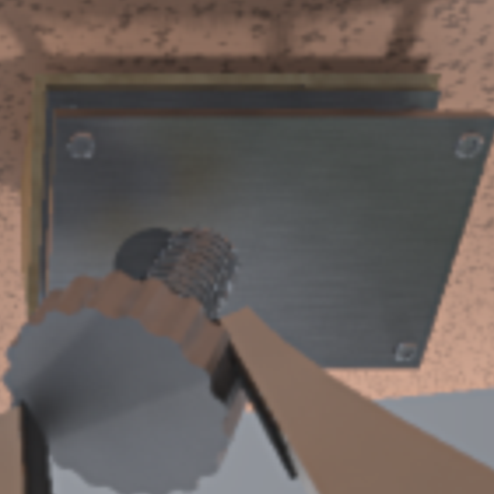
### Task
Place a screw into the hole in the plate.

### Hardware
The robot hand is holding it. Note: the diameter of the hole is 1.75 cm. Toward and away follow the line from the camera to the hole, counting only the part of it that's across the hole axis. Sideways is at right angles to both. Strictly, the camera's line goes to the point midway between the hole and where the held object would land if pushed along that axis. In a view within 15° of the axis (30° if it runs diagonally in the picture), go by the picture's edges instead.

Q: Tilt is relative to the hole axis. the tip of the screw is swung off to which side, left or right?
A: right
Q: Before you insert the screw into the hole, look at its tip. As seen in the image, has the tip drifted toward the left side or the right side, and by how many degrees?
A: The right side, 31 degrees
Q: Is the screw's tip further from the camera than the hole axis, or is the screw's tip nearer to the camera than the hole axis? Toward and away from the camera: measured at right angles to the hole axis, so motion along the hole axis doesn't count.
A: nearer
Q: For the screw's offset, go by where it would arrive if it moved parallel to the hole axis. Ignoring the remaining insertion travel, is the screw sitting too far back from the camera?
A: No.
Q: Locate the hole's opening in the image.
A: (151, 264)
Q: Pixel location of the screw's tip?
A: (201, 261)
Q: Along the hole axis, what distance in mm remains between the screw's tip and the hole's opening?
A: 25 mm
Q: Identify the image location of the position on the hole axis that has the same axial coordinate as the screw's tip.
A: (173, 313)
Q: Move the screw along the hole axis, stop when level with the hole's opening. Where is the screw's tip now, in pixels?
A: (174, 216)
